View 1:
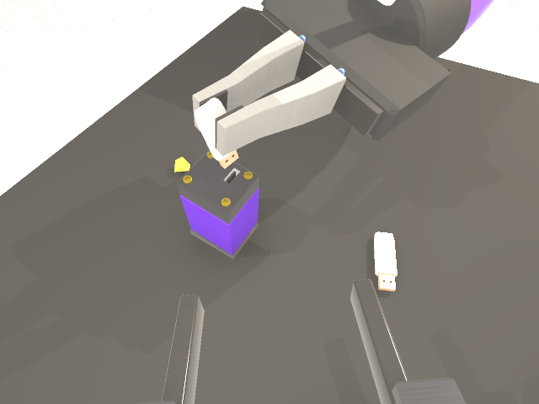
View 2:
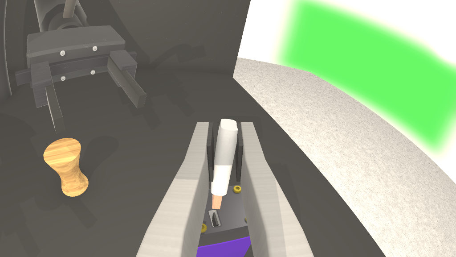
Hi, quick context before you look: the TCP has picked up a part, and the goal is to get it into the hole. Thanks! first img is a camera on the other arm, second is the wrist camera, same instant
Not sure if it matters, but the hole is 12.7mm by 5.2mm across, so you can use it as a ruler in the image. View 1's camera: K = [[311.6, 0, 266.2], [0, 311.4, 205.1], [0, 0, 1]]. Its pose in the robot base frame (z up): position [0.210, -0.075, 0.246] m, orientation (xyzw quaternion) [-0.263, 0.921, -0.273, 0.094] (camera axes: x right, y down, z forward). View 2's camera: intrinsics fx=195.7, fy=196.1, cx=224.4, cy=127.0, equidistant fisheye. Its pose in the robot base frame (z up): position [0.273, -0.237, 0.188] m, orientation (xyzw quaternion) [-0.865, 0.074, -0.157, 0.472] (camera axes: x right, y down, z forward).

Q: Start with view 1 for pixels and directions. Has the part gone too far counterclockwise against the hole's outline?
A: No
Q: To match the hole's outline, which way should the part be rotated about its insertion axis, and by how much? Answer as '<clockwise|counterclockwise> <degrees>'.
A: counterclockwise 16
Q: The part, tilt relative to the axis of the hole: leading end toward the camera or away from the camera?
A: Away
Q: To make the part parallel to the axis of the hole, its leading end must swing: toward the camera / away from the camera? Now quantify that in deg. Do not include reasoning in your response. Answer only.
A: 4° toward
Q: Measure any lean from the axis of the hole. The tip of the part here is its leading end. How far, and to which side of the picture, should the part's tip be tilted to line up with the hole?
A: 11° to the left
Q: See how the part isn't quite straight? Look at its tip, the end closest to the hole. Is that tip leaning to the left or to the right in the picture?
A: Right
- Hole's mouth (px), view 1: [231, 175]
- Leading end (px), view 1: [229, 161]
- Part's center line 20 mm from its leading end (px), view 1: [222, 142]
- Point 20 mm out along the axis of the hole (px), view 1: [230, 157]
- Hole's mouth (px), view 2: [214, 218]
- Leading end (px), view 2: [216, 202]
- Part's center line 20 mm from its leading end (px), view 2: [220, 175]
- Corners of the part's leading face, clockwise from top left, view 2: [212, 195], [219, 195], [219, 209], [211, 208]
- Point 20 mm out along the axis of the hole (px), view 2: [216, 200]
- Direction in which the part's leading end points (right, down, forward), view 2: [-0.15, 0.92, 0.36]
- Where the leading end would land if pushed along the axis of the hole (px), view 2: [214, 216]
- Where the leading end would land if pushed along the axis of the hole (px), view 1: [230, 176]
